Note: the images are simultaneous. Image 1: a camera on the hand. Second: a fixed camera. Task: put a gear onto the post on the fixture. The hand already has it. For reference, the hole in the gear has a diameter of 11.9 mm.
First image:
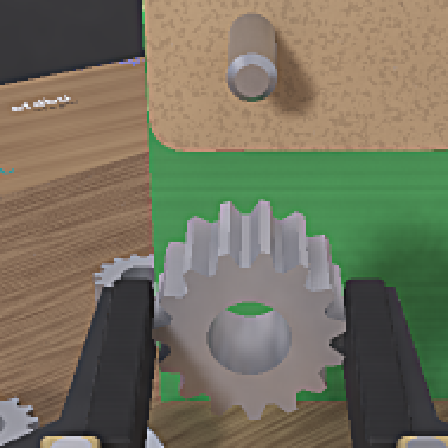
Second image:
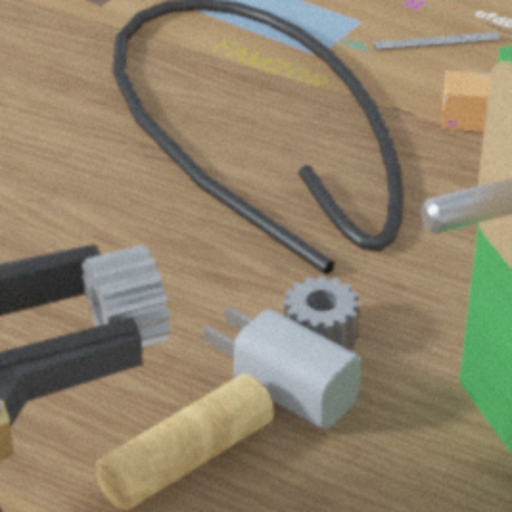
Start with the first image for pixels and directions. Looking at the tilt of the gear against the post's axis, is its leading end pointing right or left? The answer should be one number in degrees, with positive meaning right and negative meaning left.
0
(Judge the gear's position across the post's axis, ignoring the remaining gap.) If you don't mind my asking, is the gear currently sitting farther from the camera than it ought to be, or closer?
farther
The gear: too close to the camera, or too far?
Too far
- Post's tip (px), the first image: (251, 80)
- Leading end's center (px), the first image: (249, 282)
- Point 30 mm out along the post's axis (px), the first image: (251, 135)
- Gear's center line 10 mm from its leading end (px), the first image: (249, 315)
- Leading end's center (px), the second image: (154, 292)
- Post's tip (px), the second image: (426, 218)
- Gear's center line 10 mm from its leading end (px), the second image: (120, 301)
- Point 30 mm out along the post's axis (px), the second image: (333, 242)
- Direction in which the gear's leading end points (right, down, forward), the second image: [0.94, -0.23, 0.26]
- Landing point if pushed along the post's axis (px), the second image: (425, 222)
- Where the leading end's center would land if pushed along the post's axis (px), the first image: (250, 89)
